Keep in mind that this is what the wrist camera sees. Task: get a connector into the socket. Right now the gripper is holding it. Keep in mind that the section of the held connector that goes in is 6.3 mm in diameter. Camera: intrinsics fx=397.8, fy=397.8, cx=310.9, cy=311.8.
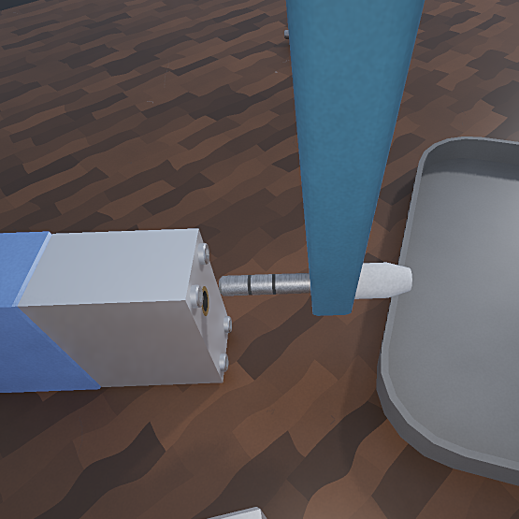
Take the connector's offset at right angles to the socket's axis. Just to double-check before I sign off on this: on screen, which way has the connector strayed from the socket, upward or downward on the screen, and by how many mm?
Upward, 4.6 mm
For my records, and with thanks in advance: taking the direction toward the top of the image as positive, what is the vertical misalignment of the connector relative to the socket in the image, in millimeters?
+4.6 mm
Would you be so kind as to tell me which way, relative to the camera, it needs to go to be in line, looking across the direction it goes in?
Away from the camera
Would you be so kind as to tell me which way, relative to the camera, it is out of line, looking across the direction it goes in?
Toward the camera
